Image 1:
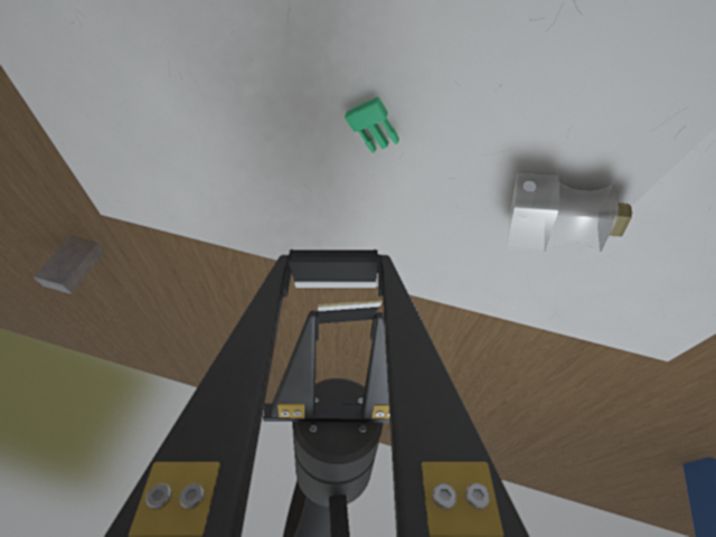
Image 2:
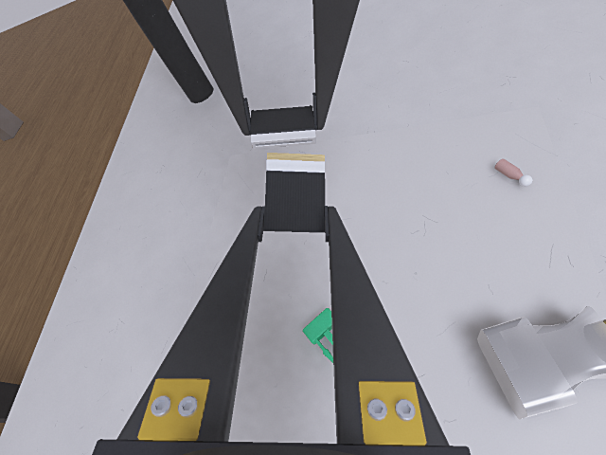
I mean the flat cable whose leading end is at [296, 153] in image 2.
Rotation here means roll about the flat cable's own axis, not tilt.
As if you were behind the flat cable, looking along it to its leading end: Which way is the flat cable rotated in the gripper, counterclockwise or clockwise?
Clockwise
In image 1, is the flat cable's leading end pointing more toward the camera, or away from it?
Toward
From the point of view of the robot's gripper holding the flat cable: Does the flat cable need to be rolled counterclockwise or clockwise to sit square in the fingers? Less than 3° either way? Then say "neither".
Counterclockwise
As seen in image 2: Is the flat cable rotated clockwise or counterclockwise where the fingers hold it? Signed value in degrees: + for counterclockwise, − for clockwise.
-6
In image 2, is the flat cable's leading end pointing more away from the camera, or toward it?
Away
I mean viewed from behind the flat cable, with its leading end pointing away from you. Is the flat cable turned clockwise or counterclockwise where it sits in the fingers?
Clockwise
